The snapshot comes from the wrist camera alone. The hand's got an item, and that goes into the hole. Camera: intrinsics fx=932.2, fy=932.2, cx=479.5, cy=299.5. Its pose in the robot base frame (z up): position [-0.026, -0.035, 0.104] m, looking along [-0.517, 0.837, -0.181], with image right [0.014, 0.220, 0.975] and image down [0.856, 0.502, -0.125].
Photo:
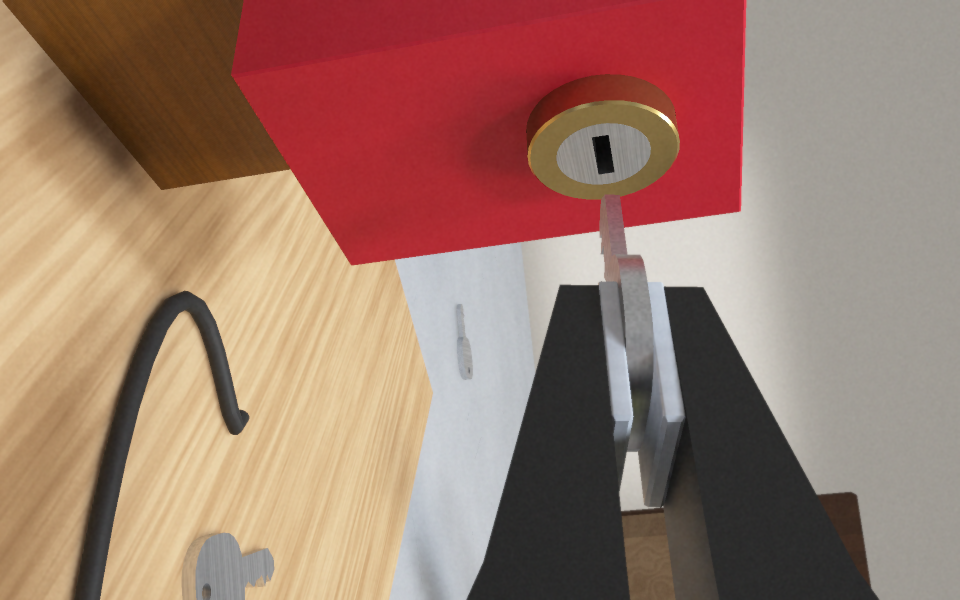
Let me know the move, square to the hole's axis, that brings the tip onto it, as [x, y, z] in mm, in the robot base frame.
[0.0, 3.1, 0.0]
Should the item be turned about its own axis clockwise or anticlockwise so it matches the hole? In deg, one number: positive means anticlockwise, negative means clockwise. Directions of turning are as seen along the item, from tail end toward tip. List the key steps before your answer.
Across its tip, its midline runs from x=600, y=205 to x=614, y=206
Matched to the hole, that would run from x=600, y=207 to x=614, y=204
So it's rolled about 13° clockwise
Answer: 13
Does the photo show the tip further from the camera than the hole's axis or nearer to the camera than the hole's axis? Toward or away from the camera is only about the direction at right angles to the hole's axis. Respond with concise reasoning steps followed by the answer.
Tip at x=607, y=205, hole at x=603, y=155
Gap along the axis ≈ 12.3 mm
Pushed straight in, it lands at x=601, y=142
Its miss has a component of 12.6 px nearer to the camera
Scale that way ≈ 4.11 px/mm
Offset = 12.6 / 4.11 = 3.1 mm
Answer: Nearer
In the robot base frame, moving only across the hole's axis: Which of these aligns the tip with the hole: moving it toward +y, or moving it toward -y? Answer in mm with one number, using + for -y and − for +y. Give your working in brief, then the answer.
Move to the right ≈ 0.2 mm, along [0.00, 0.04, 1.00]
Move further from the camera ≈ 3.1 mm, along [0.00, 1.00, -0.04]
y: 0.2 × 0.04 + 3.1 × 1.0 = 3.1 mm
Answer: -3.1
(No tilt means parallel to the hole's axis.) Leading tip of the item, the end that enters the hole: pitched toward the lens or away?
Away
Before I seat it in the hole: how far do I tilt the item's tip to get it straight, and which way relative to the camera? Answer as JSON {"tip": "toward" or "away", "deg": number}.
{"tip": "toward", "deg": 14}
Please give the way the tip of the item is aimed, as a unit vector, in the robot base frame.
[-0.97, 0.25, -0.02]
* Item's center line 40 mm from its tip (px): x=632, y=417
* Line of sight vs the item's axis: 39°
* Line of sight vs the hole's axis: 51°
